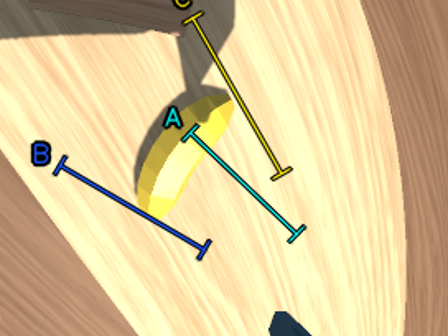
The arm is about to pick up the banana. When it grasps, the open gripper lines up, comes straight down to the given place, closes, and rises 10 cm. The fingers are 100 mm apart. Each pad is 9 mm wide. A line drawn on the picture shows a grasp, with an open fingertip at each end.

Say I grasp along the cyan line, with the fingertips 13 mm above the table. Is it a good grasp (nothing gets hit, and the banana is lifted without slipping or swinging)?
No
